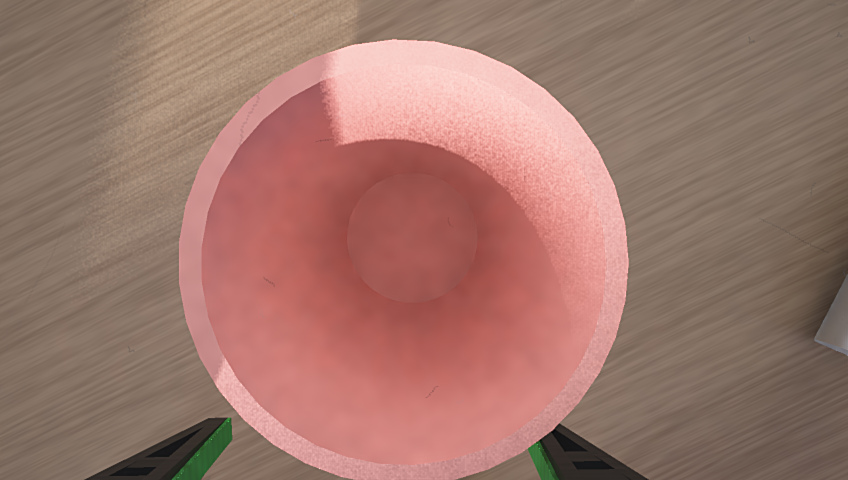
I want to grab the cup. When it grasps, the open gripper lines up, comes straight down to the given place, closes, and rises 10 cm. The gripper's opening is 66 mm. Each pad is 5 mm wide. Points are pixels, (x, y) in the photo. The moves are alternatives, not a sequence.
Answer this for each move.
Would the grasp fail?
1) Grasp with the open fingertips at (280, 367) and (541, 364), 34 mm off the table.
Yes.
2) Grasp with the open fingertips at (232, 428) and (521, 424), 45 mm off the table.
Yes.
